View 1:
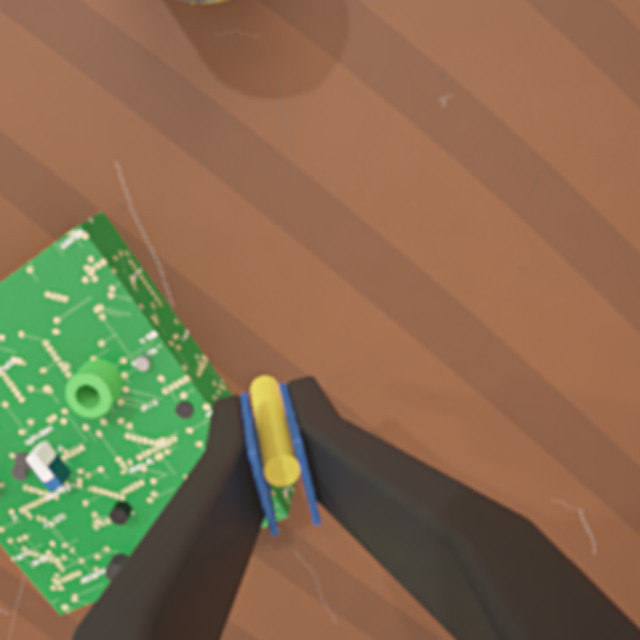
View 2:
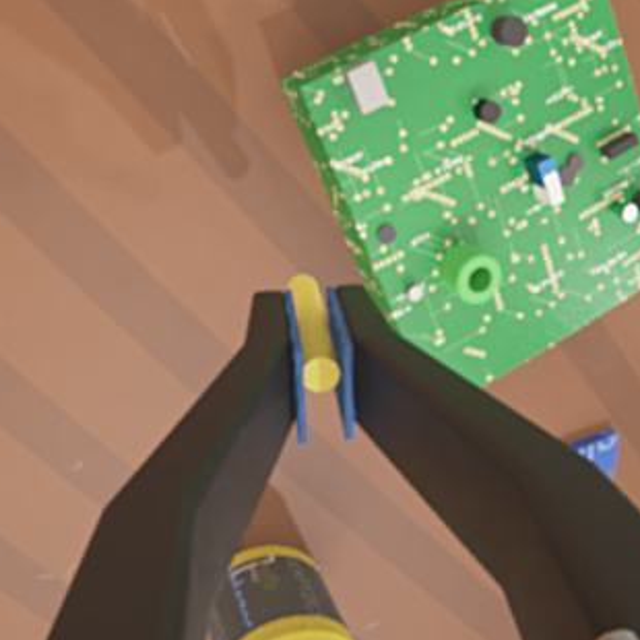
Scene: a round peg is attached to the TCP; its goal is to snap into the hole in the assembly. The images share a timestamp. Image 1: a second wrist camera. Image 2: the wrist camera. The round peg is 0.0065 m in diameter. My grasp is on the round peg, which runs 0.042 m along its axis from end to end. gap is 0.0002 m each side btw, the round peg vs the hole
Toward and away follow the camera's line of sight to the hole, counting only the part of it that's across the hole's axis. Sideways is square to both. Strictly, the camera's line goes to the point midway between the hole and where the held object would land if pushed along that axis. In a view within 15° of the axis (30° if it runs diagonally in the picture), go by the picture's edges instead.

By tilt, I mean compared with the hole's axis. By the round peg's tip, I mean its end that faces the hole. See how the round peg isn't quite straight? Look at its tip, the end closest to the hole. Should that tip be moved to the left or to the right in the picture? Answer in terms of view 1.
Right
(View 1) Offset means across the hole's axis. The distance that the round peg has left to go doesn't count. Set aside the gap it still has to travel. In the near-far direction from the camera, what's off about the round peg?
It's too near the camera.
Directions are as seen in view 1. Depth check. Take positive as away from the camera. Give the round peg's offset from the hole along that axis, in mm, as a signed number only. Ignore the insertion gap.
-26.0
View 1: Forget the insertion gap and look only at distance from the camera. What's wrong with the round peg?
Too close to the camera.
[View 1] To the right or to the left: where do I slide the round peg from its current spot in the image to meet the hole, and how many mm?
To the left, 36.3 mm
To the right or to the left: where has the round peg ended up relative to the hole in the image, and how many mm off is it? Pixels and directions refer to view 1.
To the right, 36.3 mm
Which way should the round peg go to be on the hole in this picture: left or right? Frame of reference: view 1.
left
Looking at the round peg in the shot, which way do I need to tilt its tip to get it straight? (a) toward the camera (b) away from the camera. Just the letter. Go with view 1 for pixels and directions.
a
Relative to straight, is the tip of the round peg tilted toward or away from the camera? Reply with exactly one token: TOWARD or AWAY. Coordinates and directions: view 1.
AWAY
